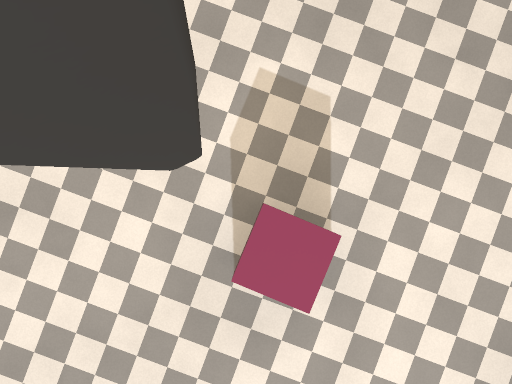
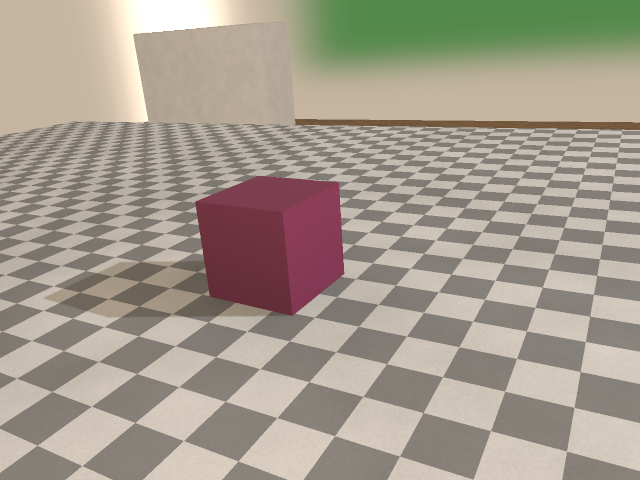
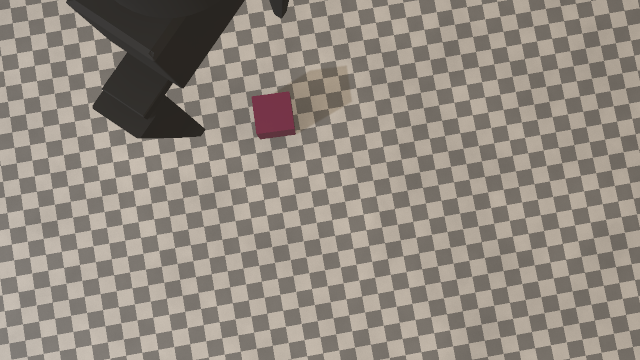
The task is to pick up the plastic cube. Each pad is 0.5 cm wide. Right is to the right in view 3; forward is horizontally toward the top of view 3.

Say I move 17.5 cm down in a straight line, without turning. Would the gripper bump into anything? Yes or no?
Yes
